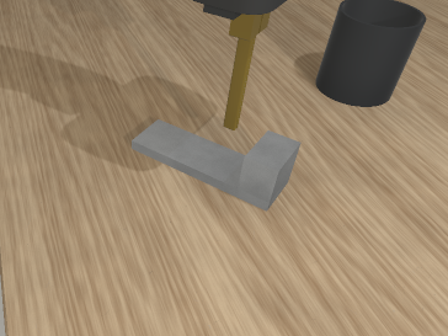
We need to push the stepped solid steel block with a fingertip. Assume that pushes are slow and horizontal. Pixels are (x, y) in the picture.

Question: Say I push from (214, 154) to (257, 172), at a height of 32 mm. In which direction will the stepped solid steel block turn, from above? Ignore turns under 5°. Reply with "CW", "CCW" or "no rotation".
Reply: CCW

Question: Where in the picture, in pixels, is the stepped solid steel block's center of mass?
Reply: (231, 162)

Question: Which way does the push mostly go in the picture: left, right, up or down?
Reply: right
